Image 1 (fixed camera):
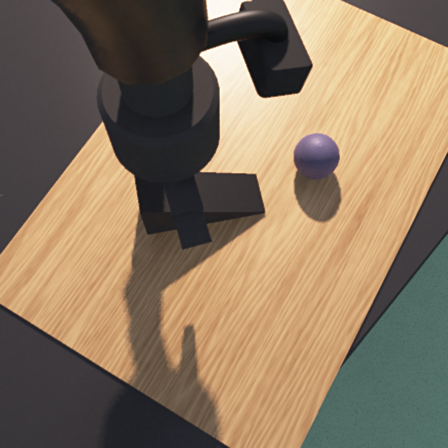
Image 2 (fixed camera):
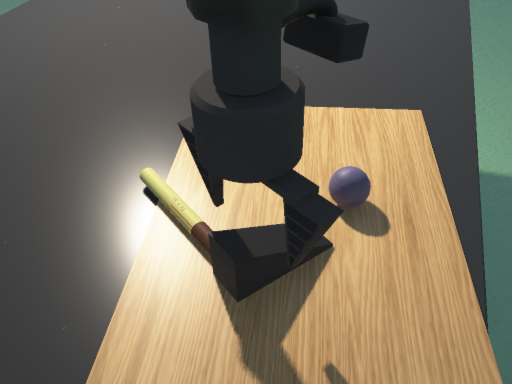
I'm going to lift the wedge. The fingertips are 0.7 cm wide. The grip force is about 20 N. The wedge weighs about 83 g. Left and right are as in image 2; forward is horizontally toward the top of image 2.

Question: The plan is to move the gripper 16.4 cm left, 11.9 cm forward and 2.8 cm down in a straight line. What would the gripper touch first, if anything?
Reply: The wedge
